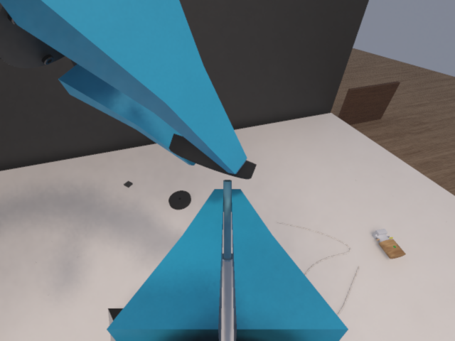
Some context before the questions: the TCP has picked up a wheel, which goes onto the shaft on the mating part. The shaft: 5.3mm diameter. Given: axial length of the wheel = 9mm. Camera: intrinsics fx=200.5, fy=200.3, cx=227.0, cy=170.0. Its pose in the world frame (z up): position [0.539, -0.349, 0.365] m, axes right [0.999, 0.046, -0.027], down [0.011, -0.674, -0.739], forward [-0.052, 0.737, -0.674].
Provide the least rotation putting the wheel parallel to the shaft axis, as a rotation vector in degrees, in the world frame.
[7, -18, 10]
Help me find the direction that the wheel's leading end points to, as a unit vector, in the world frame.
[-0.35, -0.57, -0.75]
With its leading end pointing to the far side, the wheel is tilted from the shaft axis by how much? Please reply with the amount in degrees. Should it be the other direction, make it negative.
-5
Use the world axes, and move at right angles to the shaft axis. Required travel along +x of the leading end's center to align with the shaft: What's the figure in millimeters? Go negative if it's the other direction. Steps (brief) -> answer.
Move right ≈ 10.1 mm, along [1.00, 0.08, -0.05]
Move to the far side ≈ 5.1 mm, along [-0.09, 0.86, -0.50]
x: 10.1 × 1.0 + 5.1 × -0.09 = 9.6 mm
=> 9.6
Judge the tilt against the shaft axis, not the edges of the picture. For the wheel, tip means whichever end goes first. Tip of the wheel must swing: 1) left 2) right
2
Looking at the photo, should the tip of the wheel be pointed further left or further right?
It should be pointed further right.
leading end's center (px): (210, 163)
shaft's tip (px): (227, 180)
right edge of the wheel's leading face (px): (250, 178)
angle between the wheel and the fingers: 65 degrees
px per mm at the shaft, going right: 1.6
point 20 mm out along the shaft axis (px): (227, 149)
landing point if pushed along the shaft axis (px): (211, 183)
